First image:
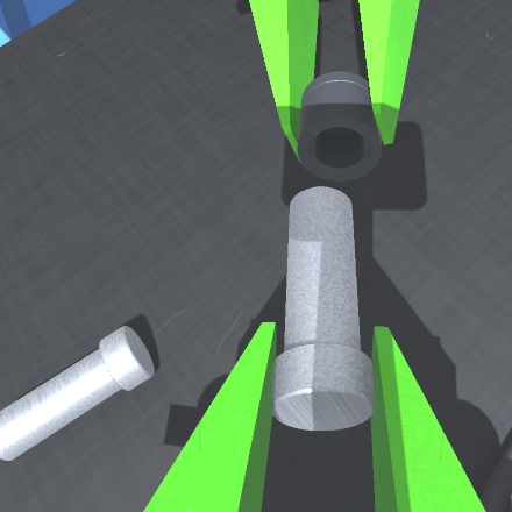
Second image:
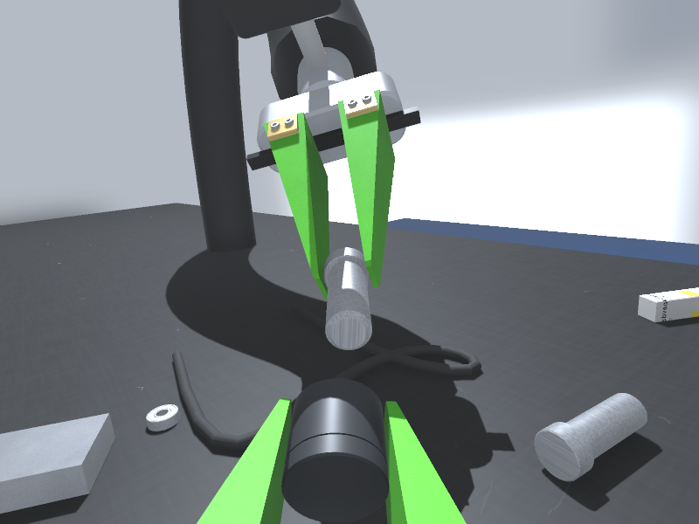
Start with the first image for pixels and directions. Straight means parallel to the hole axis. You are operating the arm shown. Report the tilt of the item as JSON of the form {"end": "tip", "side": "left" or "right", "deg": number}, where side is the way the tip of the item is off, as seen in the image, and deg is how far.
{"end": "tip", "side": "left", "deg": 2.0}
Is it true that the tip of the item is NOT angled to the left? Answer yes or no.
no
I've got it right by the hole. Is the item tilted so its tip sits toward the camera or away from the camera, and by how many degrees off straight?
Tip toward the camera, 2.9°
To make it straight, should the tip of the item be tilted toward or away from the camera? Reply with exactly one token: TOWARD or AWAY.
AWAY
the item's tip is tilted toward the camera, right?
yes
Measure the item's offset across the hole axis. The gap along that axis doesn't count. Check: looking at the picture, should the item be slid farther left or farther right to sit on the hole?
Farther right
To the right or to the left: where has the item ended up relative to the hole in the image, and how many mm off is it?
To the left, 4.8 mm
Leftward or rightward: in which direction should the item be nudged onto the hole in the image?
Rightward
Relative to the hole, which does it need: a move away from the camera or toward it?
away
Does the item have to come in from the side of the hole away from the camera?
No
